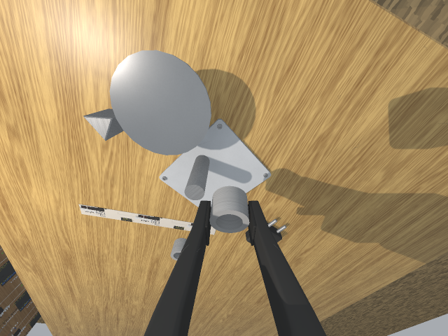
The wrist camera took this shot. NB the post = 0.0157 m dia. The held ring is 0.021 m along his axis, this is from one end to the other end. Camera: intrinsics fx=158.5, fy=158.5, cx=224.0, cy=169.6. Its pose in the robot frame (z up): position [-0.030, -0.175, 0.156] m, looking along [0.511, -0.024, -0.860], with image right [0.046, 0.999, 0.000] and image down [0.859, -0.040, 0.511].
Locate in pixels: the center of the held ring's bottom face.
(229, 198)
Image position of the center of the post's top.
(194, 192)
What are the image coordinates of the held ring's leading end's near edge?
(232, 185)
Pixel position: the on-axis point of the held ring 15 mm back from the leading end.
(229, 214)
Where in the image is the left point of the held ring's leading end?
(212, 196)
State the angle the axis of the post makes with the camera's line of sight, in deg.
40
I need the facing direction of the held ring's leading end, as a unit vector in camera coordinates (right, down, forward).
[0.04, -0.63, 0.78]
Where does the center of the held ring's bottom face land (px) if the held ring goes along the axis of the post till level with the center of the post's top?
(229, 192)
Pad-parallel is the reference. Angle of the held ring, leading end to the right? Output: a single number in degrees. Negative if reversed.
2
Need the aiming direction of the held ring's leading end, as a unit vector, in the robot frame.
[-0.14, 0.05, -0.99]
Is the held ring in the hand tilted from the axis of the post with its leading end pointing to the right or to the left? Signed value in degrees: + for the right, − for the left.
1
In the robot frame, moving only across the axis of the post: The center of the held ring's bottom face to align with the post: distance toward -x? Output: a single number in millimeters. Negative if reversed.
1
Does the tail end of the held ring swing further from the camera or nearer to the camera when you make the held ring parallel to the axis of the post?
Nearer
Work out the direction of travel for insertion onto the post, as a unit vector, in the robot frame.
[0.00, 0.00, -1.00]
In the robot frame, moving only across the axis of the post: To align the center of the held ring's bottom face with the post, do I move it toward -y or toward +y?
-y
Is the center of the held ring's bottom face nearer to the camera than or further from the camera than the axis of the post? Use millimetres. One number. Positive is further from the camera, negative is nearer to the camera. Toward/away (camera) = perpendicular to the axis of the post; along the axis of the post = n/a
-3
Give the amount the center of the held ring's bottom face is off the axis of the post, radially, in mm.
28
